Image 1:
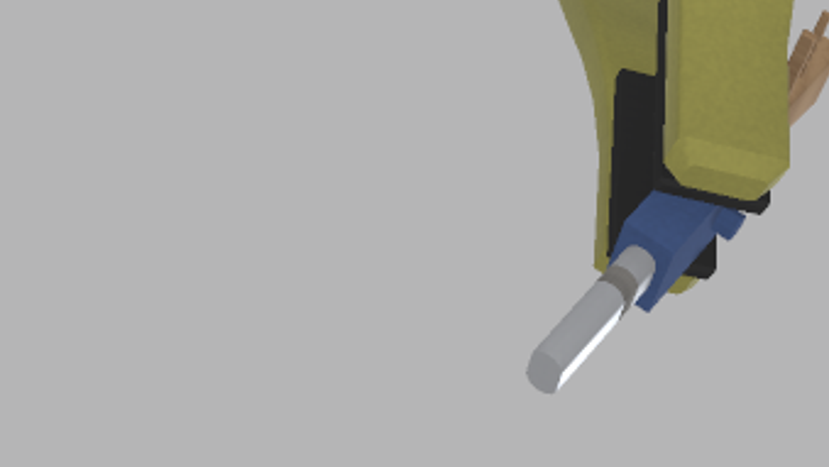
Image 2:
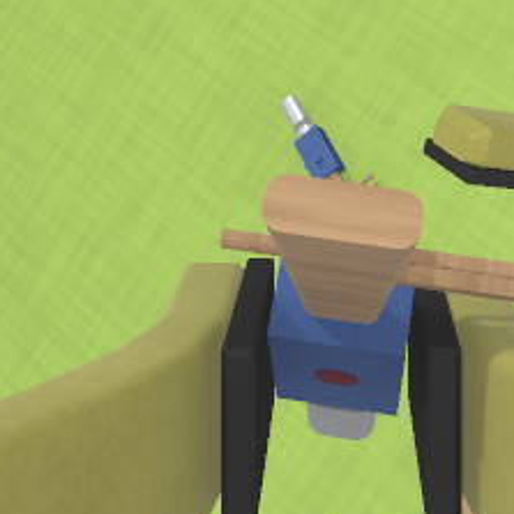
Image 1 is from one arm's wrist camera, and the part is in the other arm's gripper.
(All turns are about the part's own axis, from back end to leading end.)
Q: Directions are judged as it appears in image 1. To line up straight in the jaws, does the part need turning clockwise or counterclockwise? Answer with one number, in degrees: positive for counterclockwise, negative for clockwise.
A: -8
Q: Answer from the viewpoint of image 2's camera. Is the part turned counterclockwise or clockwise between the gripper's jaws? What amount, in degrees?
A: Clockwise, 8°
